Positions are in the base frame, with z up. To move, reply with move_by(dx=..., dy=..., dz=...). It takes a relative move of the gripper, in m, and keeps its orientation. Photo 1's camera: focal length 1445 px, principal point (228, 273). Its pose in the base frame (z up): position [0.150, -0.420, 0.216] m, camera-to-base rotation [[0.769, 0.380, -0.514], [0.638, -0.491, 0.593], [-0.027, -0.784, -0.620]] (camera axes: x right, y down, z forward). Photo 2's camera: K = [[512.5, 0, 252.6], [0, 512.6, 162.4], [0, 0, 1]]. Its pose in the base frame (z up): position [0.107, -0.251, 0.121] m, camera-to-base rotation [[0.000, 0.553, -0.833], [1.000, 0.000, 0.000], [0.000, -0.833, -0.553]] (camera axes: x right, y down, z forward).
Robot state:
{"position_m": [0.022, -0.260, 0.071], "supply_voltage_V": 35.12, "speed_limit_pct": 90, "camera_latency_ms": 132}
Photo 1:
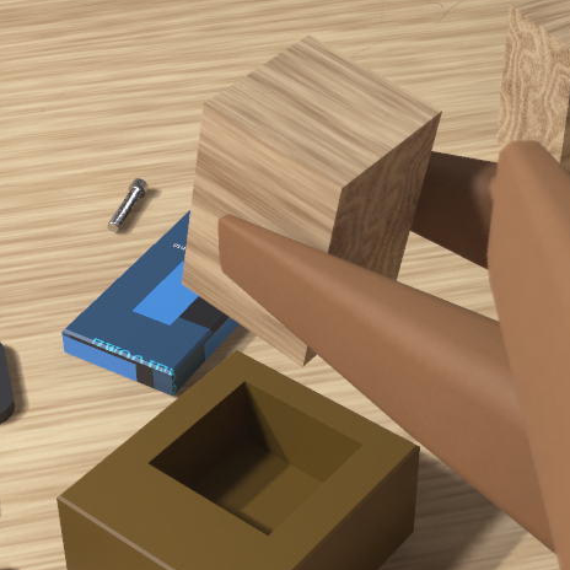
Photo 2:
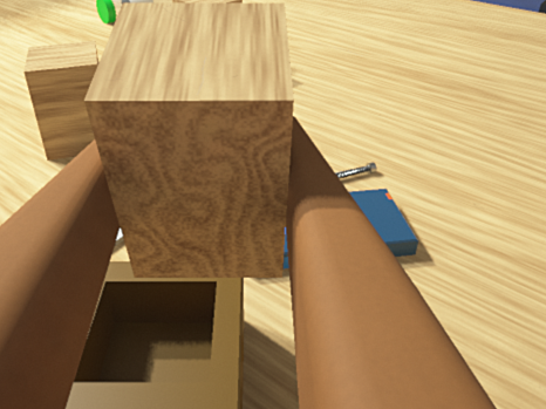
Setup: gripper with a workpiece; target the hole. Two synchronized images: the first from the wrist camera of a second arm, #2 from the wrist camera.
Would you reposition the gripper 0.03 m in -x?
move_by(dx=-0.030, dy=0.000, dz=0.000)
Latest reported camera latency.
132 ms
